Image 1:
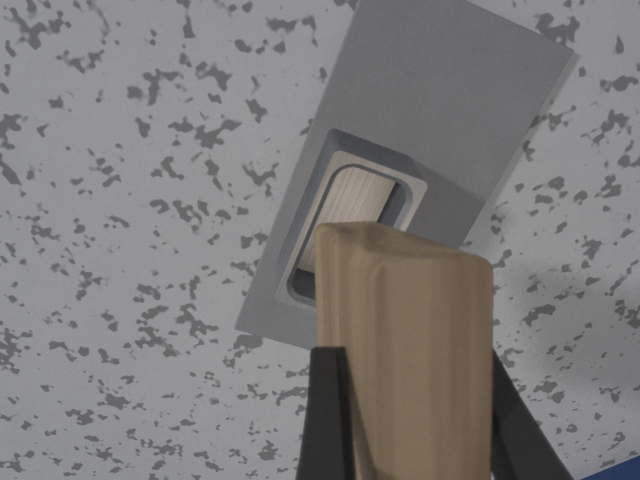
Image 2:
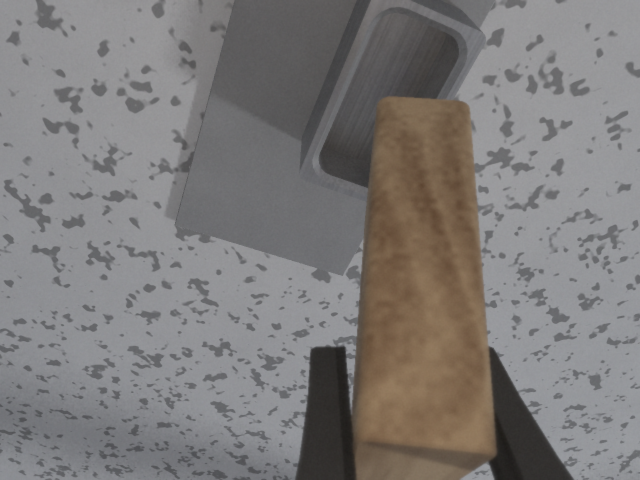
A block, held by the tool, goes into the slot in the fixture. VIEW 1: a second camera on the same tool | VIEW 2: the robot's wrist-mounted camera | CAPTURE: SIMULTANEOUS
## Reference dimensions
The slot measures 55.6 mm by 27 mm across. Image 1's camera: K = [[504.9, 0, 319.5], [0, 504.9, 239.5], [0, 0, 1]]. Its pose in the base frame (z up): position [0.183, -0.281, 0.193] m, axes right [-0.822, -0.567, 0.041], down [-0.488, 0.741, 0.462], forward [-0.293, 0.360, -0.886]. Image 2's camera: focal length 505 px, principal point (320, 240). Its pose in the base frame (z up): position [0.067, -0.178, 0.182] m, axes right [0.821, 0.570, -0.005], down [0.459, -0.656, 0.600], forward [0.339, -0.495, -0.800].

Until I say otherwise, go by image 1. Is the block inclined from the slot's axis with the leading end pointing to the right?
No
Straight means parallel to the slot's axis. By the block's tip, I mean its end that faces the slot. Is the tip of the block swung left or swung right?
It's swung left.
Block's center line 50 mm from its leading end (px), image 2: (407, 361)
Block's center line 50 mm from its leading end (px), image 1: (397, 362)
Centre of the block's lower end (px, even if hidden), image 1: (349, 302)
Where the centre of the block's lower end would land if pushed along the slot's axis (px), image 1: (339, 244)
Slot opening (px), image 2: (384, 113)
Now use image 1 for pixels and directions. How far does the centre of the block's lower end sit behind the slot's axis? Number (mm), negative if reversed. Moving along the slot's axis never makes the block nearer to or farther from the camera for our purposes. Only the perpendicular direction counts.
-0.5
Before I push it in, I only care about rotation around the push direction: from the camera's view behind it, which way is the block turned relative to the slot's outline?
Counterclockwise
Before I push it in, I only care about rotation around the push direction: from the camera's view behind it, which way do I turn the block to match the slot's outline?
Clockwise
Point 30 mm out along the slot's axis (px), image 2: (395, 158)
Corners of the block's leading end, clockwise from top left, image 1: (314, 224), (379, 221), (381, 376), (319, 382)
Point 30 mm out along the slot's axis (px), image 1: (355, 289)
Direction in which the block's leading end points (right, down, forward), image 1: [-0.14, -0.12, 0.98]
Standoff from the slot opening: 37.1 mm
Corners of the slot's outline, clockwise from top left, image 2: (384, 7), (469, 44), (384, 196), (312, 171)
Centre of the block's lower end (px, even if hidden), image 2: (409, 171)
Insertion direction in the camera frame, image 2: [0.00, -0.60, 0.80]
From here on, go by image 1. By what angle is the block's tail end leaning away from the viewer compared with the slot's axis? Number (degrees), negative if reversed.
-19.4
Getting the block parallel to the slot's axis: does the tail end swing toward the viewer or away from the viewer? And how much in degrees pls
Away, 19.4°
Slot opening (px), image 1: (347, 244)
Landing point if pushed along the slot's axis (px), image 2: (393, 113)
